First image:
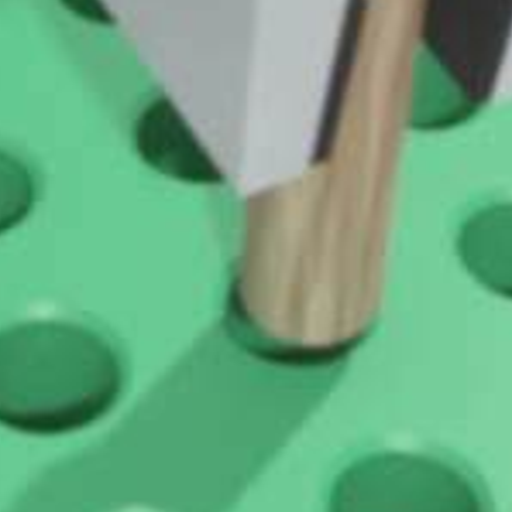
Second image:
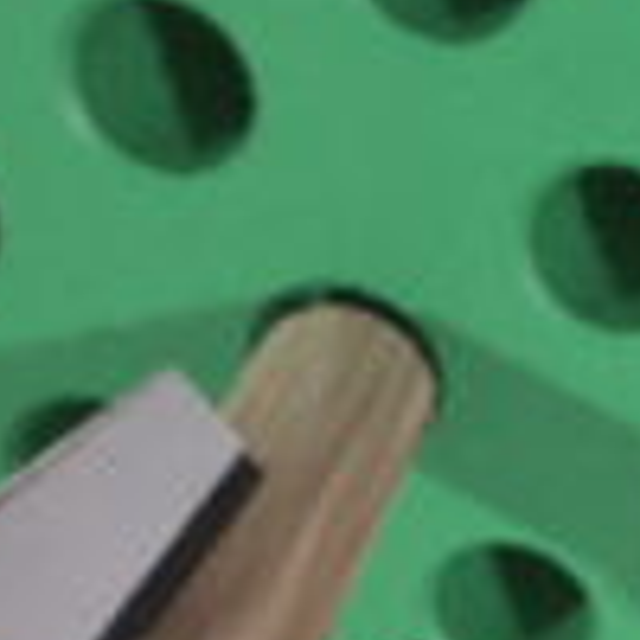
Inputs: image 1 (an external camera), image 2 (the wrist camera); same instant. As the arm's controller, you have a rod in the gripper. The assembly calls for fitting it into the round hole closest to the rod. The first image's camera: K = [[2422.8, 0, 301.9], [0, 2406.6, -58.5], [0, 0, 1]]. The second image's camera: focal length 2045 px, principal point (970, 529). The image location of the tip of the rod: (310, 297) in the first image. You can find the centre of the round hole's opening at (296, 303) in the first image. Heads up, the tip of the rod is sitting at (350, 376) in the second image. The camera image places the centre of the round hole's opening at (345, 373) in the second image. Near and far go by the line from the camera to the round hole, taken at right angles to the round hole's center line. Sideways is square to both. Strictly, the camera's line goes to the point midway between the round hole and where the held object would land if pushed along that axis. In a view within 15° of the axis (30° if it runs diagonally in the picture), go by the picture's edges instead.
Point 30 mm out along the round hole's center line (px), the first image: (329, 60)
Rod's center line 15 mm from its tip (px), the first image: (321, 190)
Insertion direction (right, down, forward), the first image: [-0.09, 0.77, 0.63]
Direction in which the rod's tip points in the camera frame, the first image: [-0.06, 0.71, 0.70]
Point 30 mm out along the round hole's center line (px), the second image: (176, 582)
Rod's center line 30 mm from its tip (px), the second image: (224, 603)
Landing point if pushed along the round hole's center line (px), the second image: (363, 360)
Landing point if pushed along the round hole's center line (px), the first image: (307, 317)
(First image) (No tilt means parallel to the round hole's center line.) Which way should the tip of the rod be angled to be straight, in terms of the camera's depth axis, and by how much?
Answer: Toward the camera, 5.1°
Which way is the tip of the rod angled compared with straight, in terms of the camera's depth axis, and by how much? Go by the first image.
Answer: Away from the camera, 5.1°
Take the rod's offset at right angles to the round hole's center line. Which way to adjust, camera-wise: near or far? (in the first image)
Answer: Far.
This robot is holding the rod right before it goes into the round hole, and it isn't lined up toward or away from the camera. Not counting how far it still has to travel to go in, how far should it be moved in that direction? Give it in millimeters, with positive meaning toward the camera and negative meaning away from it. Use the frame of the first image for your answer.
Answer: -2 mm
